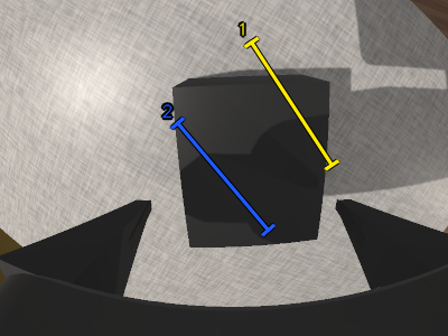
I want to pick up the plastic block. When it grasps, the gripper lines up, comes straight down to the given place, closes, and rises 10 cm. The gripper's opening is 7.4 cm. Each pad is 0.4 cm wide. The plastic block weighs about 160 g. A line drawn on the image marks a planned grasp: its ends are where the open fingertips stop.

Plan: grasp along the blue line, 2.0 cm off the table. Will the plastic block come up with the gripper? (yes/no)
no
